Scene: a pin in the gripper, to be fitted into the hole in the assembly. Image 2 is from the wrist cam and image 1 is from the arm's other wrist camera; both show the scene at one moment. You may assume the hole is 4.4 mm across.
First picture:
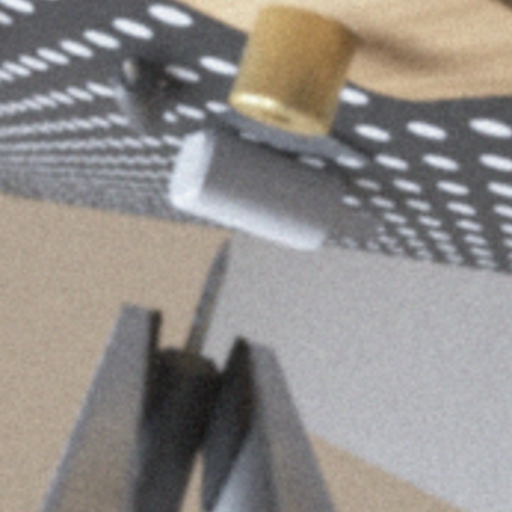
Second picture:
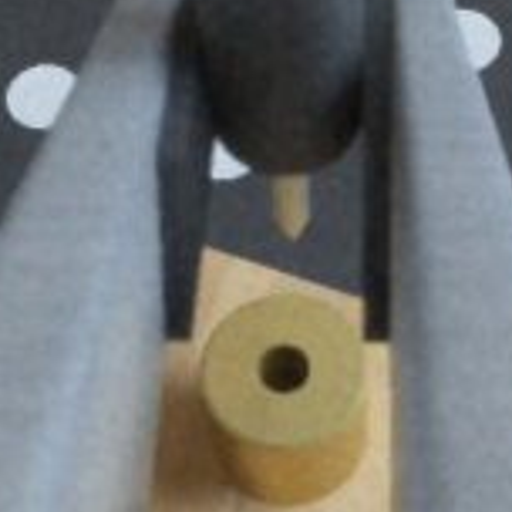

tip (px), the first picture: (228, 236)
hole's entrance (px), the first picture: (278, 118)
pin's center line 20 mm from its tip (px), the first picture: (183, 376)
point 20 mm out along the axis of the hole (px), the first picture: (232, 262)
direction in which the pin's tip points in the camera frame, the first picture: [0.30, -0.95, -0.03]
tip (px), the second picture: (293, 238)
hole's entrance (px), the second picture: (284, 368)
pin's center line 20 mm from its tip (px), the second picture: (285, 98)
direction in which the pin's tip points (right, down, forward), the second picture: [0.02, 0.58, 0.81]
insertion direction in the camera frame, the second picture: [0.02, 0.58, 0.81]
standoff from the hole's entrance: 16.6 mm
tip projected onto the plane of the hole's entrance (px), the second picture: (298, 332)
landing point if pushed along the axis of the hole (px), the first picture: (266, 118)

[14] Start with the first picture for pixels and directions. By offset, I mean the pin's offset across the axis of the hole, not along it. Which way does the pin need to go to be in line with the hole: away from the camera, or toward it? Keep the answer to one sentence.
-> It needs to go toward the camera.

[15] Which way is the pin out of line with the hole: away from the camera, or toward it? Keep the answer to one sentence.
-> It is out of line away from the camera.

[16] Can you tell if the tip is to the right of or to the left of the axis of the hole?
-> left

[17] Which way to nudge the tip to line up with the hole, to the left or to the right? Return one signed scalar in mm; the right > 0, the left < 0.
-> +1.5
